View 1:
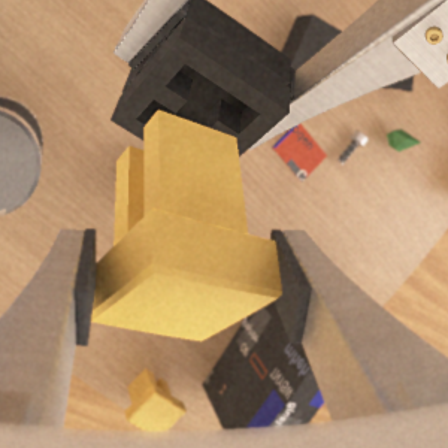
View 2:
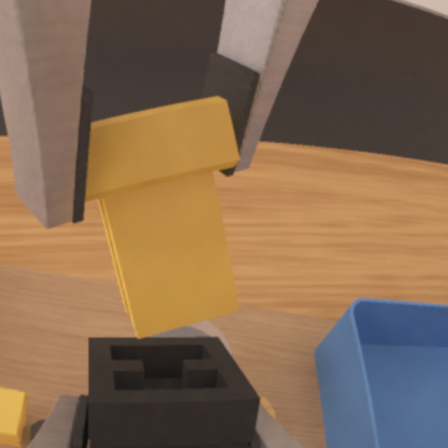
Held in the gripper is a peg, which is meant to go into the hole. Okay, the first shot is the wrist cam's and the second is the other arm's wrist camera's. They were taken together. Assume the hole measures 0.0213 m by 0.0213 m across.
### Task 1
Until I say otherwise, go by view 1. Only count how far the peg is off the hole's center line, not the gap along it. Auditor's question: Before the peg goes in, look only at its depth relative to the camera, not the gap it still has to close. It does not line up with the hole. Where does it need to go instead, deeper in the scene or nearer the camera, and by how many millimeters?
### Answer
Nearer the camera, 1.0 mm
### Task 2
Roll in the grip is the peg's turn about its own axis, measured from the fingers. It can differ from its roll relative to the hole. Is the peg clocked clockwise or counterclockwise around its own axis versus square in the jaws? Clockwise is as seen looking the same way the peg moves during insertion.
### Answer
Clockwise
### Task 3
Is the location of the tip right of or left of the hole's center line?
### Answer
Left
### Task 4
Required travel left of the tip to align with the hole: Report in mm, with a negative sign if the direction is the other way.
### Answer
-3.0
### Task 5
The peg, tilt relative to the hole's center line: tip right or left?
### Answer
Left
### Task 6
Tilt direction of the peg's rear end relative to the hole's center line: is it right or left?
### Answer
Right
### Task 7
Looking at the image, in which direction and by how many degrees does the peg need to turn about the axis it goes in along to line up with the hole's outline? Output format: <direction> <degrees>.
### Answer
clockwise 3
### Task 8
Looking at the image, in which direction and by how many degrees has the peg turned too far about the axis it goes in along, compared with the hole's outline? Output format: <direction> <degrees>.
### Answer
counterclockwise 3
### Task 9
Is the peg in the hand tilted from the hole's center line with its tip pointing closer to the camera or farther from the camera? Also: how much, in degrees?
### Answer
7° closer
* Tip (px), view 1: (175,149)
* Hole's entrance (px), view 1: (196,116)
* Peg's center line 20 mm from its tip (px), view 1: (178,228)
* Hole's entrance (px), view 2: (164,365)
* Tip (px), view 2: (177,309)
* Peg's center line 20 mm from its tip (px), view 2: (155,211)
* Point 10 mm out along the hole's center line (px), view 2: (167,318)
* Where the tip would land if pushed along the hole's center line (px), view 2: (173,360)
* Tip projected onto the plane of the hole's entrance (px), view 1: (183,117)
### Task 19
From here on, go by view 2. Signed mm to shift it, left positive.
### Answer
1.8 mm
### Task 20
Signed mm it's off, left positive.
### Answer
-1.8 mm
